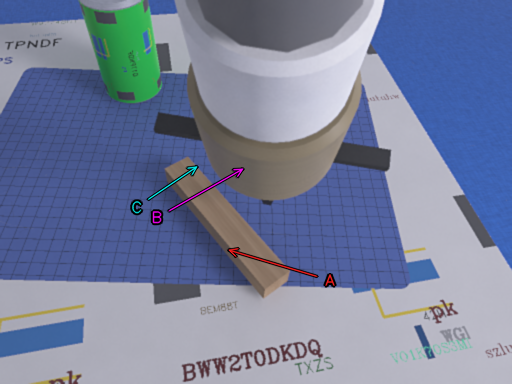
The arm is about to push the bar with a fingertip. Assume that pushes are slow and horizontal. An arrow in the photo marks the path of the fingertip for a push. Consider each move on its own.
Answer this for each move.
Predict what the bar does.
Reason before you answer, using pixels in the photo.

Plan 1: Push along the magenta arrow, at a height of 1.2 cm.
Center of mass: [222, 221]
Path: [169, 210] to [242, 169]
Looking along the push, its line passes 3.8 cm left of the center of mass.
Pushing on the left turns it clockwise.
Answer: It slides, and turns clockwise by about 40° (seen from above).

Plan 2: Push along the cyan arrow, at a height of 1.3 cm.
Center of mass: [222, 221]
Path: [148, 199] to [196, 167]
Looking along the push, its line passes 6.4 cm left of the center of mass.
Pushing on the left turns it clockwise.
Answer: It slides, and turns clockwise by about 20° (seen from above).
